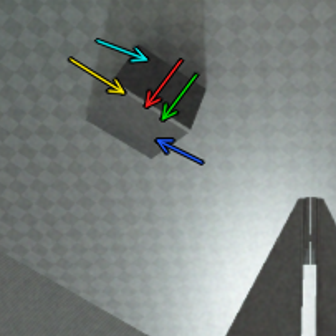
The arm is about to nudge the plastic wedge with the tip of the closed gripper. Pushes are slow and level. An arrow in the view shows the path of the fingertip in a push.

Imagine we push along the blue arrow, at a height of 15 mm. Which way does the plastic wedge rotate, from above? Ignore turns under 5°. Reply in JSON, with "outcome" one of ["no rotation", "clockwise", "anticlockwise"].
{"outcome": "clockwise"}
